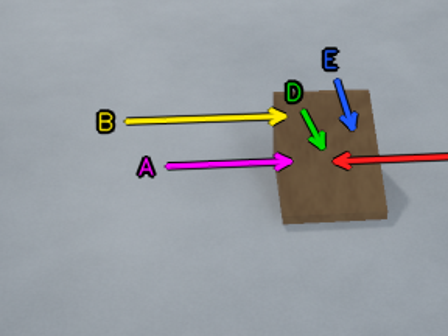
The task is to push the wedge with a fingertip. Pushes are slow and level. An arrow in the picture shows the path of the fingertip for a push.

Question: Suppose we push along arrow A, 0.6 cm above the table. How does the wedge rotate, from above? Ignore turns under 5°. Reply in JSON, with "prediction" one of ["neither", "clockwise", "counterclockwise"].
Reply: {"prediction": "neither"}
